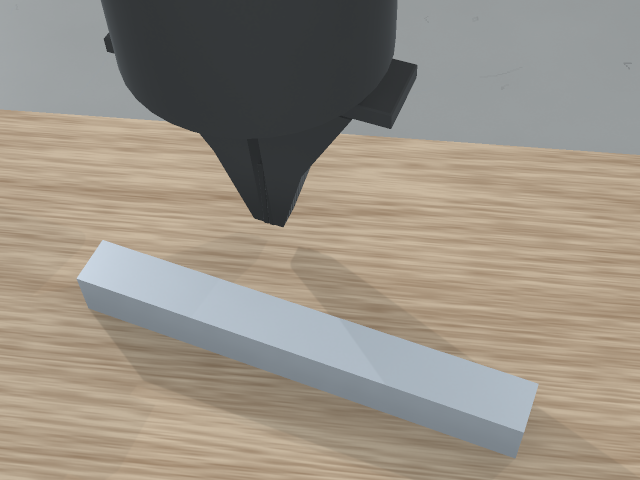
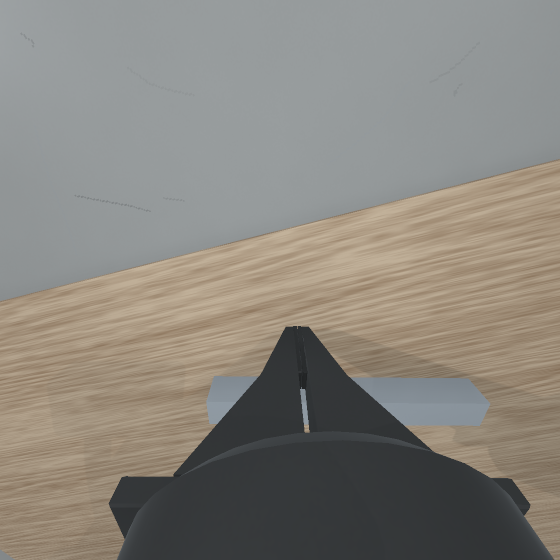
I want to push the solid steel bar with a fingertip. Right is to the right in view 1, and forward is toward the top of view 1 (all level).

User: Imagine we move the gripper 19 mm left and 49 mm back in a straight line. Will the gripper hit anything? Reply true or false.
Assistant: true
